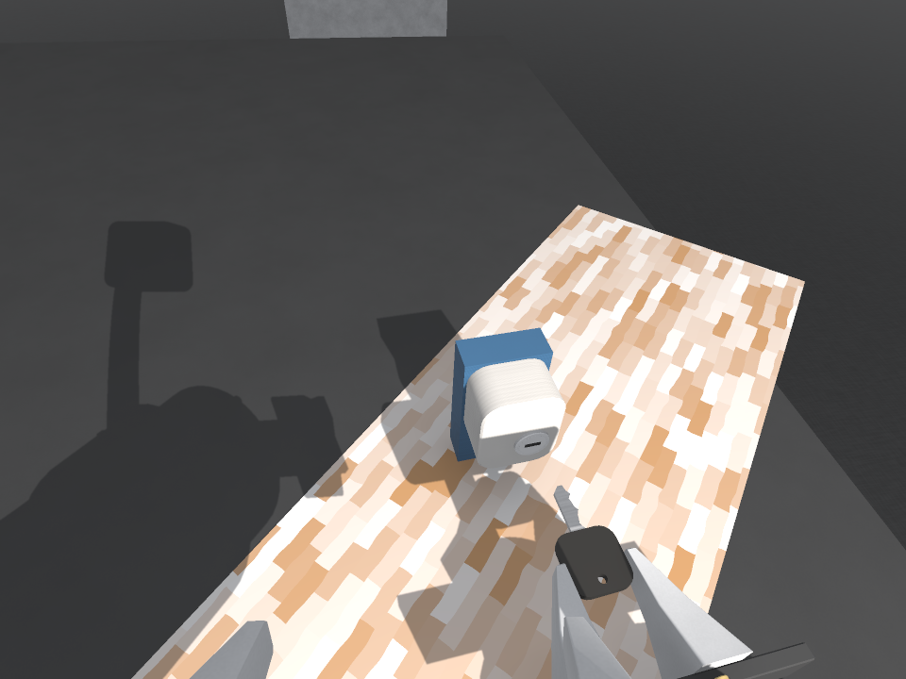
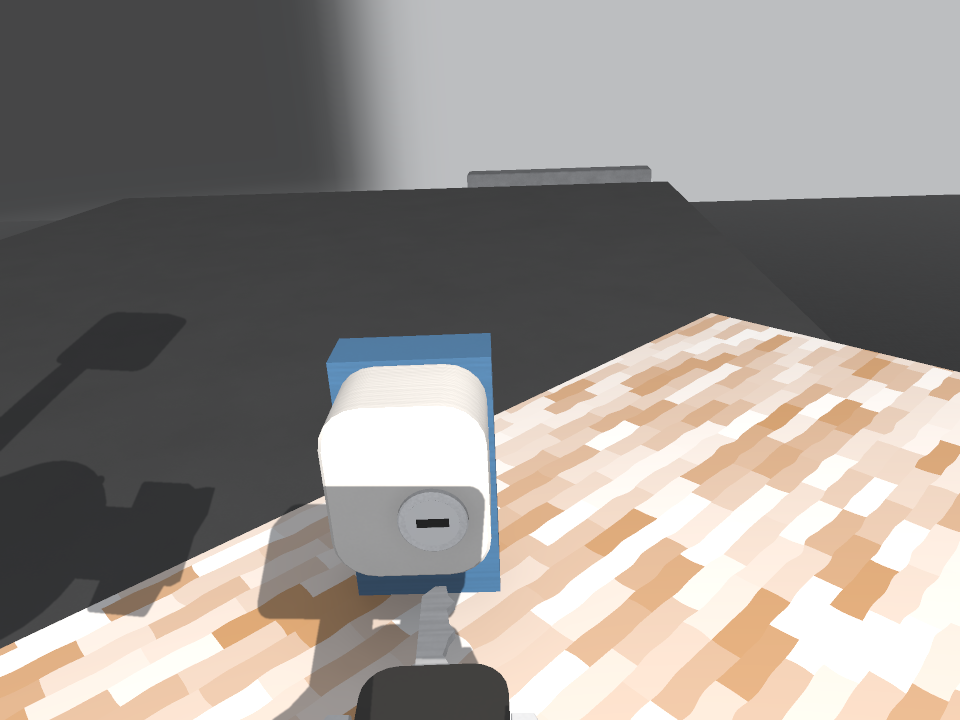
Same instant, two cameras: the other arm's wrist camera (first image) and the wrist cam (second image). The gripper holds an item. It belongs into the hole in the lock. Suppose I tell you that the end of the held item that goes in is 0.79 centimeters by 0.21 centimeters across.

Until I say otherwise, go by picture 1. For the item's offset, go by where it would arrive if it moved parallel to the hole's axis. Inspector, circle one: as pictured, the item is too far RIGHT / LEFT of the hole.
Right
